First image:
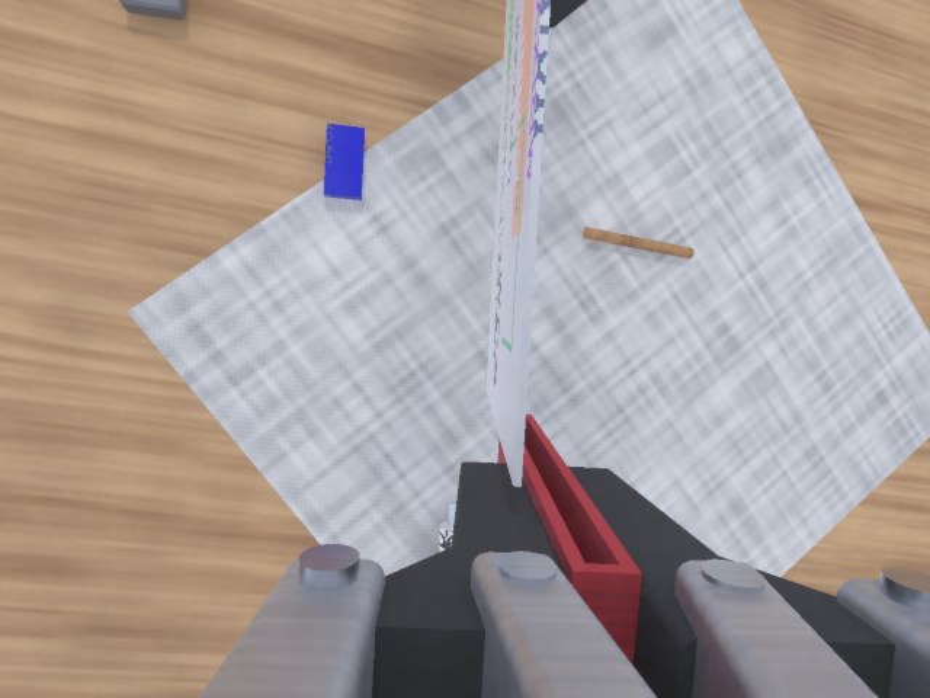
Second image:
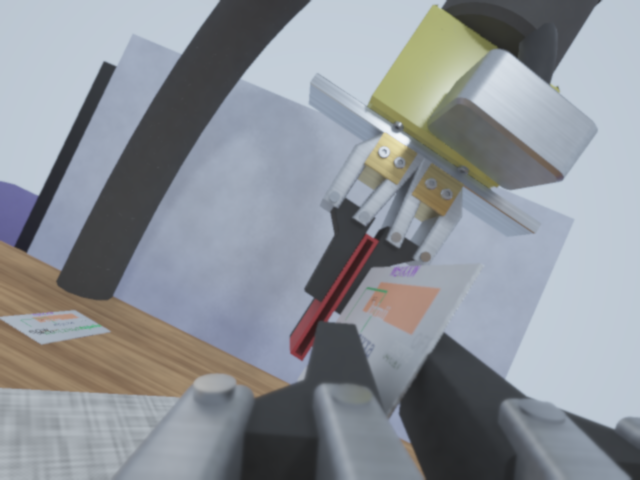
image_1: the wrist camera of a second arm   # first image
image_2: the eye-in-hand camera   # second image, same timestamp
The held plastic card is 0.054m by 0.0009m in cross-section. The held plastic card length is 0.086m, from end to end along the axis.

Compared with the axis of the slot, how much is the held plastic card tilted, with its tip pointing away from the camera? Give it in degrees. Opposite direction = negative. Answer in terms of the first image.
0
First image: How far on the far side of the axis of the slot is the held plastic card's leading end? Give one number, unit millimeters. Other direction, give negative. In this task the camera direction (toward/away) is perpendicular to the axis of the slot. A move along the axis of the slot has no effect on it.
+8.0
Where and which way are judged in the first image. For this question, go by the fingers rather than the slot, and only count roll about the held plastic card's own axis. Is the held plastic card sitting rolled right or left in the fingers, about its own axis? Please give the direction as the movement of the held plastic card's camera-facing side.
Left
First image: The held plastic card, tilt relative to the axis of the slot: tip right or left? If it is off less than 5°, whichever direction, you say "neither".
neither
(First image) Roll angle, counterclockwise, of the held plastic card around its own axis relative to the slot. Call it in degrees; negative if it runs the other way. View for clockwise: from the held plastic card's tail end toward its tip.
-1
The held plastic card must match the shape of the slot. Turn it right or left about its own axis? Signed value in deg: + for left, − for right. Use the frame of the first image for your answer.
-1
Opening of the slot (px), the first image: x=544, y=462
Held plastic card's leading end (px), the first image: x=498, y=424
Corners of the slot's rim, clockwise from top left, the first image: x=509, y=415, x=525, y=416, x=620, y=564, x=585, y=563
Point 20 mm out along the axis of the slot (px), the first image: x=555, y=321
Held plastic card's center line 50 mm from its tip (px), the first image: x=516, y=92
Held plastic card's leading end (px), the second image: x=336, y=323
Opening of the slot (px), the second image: x=335, y=296
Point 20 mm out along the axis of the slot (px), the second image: x=342, y=298
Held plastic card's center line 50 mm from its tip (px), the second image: x=362, y=348
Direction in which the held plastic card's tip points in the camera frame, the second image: [-0.10, 0.08, 0.99]
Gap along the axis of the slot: 2.8 mm
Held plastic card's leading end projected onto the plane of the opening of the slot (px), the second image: x=335, y=322
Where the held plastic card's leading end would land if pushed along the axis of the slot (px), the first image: x=497, y=442
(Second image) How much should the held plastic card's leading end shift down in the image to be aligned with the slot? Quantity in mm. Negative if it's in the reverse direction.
-10.8
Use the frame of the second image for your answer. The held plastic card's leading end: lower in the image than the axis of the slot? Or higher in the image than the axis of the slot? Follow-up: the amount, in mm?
Lower, 10.8 mm
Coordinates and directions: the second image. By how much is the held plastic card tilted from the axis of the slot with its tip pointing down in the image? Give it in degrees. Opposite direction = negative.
-1
